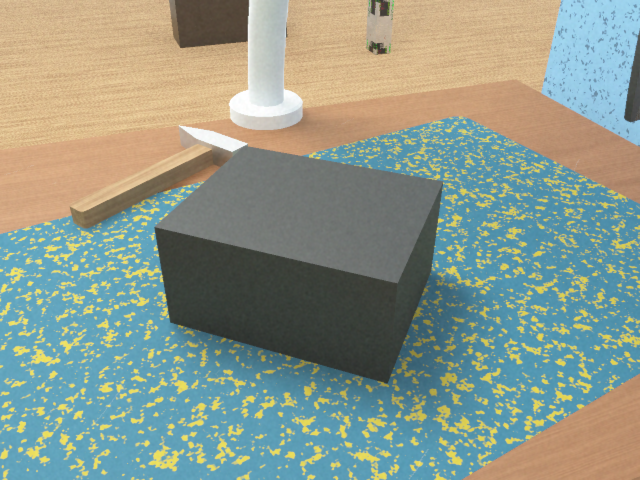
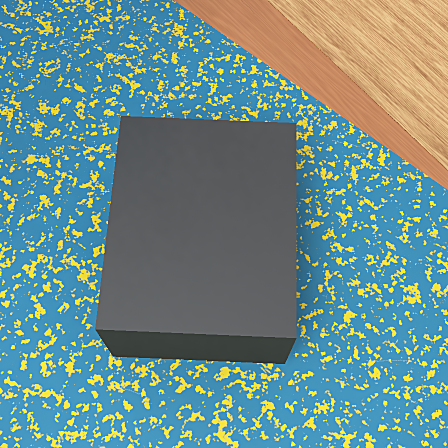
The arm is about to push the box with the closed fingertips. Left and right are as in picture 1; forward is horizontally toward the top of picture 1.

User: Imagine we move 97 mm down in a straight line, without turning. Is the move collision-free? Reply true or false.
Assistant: true
